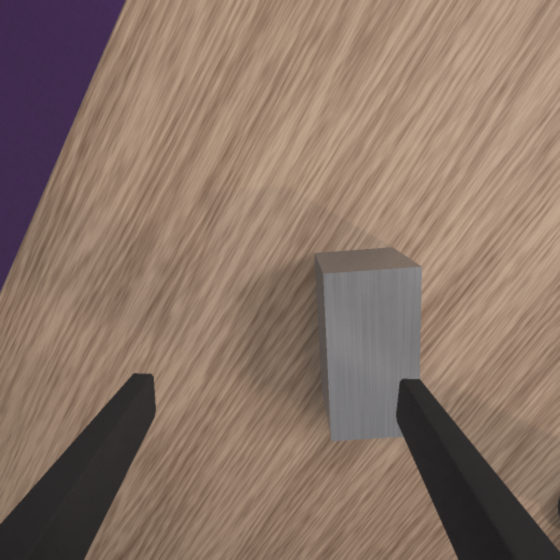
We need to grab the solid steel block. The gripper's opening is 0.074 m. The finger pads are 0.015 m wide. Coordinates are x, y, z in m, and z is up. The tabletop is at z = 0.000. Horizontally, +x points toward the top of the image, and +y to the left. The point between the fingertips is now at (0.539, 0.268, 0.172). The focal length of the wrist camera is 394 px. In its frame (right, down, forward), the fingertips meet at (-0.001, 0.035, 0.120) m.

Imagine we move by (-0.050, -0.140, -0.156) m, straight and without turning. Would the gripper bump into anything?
Yes
